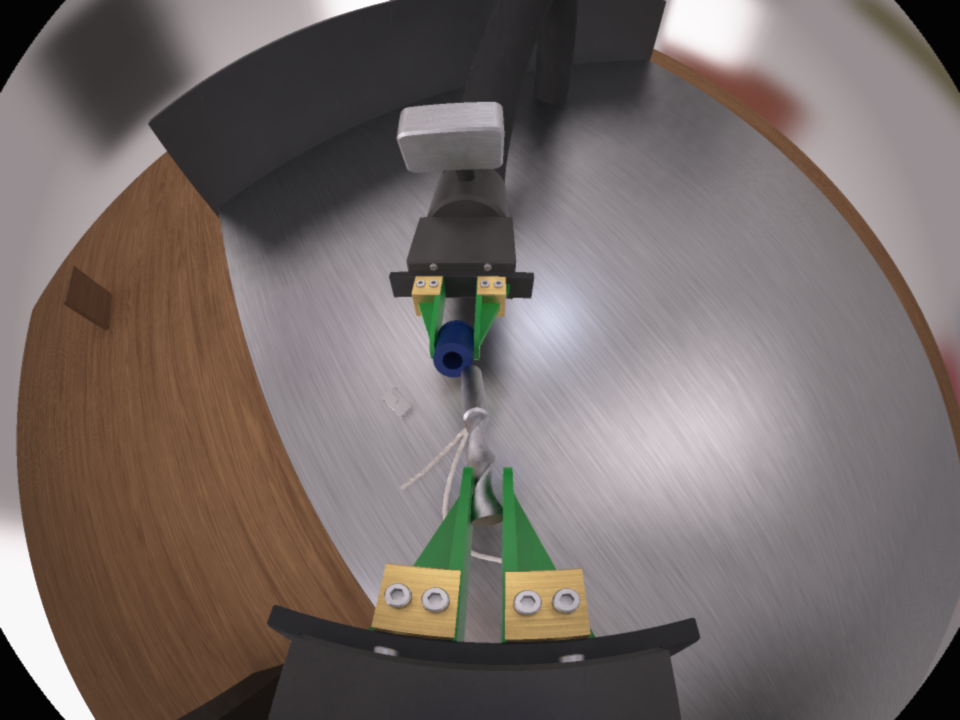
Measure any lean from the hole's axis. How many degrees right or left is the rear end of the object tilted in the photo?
5° right.
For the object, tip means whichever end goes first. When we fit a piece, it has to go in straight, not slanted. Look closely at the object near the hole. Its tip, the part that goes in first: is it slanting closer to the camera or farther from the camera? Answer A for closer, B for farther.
B
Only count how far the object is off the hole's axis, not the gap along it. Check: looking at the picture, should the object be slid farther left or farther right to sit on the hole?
Farther left
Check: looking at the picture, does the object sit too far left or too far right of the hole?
Too far right
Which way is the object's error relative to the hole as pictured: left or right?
Right
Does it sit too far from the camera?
Yes.
